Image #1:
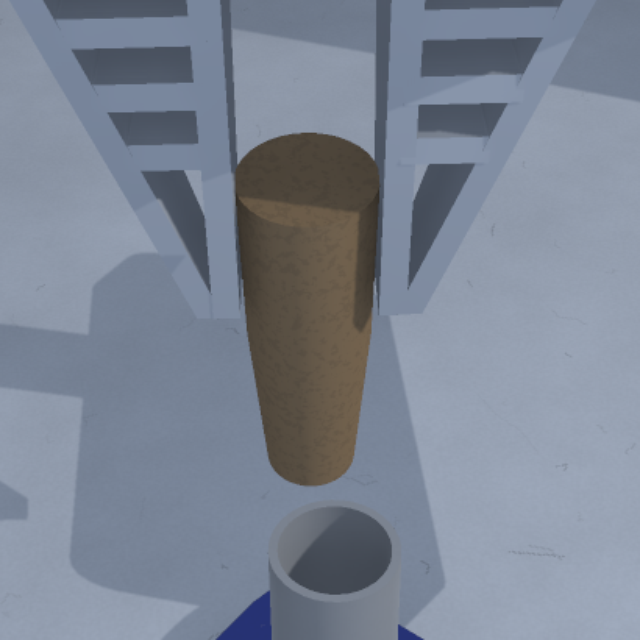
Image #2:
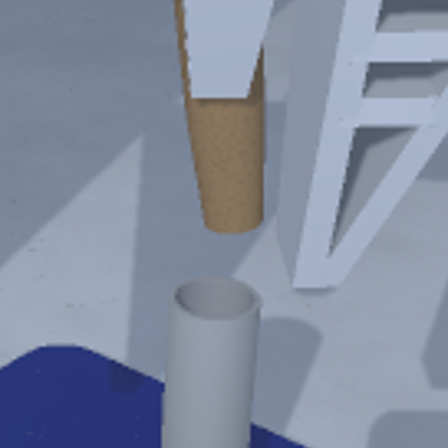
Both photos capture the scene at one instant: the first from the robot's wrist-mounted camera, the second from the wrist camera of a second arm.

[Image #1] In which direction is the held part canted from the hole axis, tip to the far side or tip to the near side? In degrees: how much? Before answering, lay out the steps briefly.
Tip at [310, 451]
30 mm back along its center line: [308, 279]
If it were straight, that would be at [308, 257]
The difference has a component of 20.5 px to the near side
At about 5.41 px/mm, that's 20.5 / 5.41 = 3.8 mm
Its top leans asin(3.8 / 30) = 7° that way, so its tip points to the far side
So: 7 degrees to the far side
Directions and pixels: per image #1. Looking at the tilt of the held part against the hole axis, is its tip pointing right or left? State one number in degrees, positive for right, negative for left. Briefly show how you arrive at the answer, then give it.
Tip at [310, 451]
30 mm back along its center line: [308, 279]
If it were straight, that would be at [308, 257]
The difference has a component of 0.3 px right
At about 9.08 px/mm, that's 0.3 / 9.08 = 0.0 mm
Its top leans asin(0.0 / 30) = 0° that way
So: 0
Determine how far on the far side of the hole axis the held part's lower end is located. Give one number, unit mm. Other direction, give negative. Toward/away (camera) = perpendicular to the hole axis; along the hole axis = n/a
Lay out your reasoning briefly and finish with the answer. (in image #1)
Image #1: tip at [310, 451], hole at [334, 549]
Image #2: tip at [233, 221], hole at [214, 297]
Let g be the gap along the axis, d the offset away from image #1's camera, and s the offset to the right in image #1
s ≈ -2.9 mm
In image #1 it looks 11.9 mm out along the axis: 0.66 g + 0.75 d + 0.01 s = 11.9
In image #2 it looks 2.4 mm across the axis (right is positive): 1.0 d + 0.07 s = 2.4
Solving: g = 15.1 mm, d = 2.6 mm
So: +2.6
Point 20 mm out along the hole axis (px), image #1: [334, 437]
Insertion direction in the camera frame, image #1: [0.03, 0.80, 0.59]
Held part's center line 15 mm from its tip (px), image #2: [228, 148]
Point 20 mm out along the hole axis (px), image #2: [221, 203]
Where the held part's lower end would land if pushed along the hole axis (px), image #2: [228, 290]
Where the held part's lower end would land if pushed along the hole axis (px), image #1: [312, 533]
